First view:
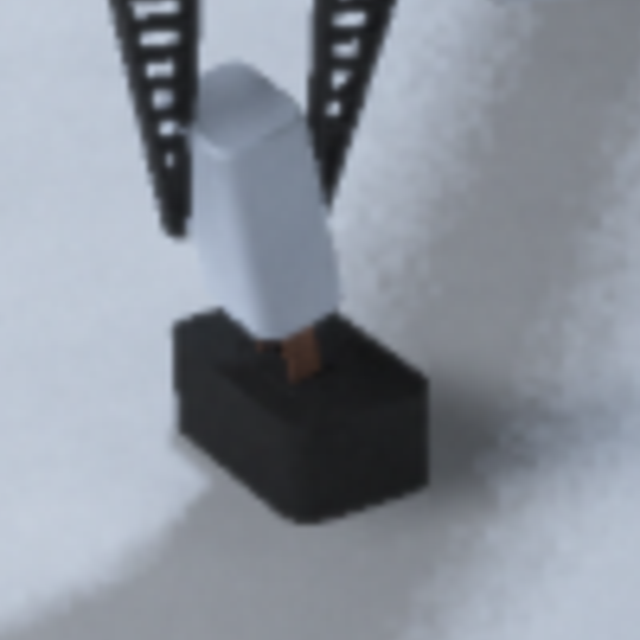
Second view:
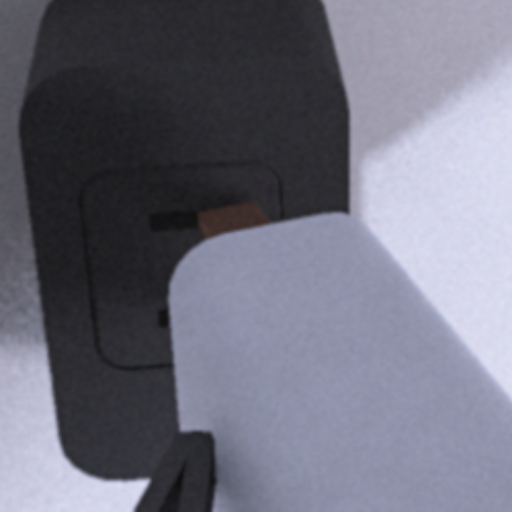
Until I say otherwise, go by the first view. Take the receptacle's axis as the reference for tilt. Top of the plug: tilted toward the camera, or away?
Toward
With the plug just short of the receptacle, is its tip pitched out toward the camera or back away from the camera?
Back away from the camera
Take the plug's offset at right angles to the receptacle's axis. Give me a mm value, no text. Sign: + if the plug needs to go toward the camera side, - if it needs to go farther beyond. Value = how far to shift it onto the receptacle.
-3.5
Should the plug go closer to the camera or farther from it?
Farther
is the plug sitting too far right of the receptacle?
no
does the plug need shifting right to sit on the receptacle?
yes
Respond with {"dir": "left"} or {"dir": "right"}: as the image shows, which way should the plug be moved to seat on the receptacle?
{"dir": "right"}
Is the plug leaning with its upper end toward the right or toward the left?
Its upper end is leaning toward the left.
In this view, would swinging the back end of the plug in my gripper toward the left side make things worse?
Yes
